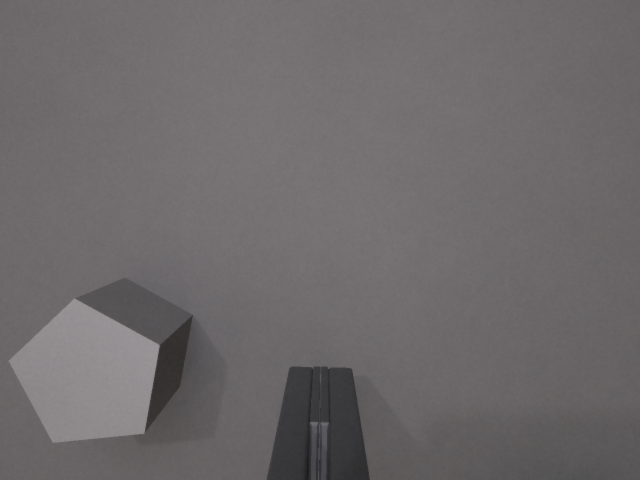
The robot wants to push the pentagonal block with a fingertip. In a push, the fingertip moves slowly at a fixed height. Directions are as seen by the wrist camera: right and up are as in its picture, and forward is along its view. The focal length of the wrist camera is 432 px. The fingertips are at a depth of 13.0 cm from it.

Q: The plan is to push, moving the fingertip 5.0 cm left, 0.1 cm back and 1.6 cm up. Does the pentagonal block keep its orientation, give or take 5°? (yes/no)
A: no
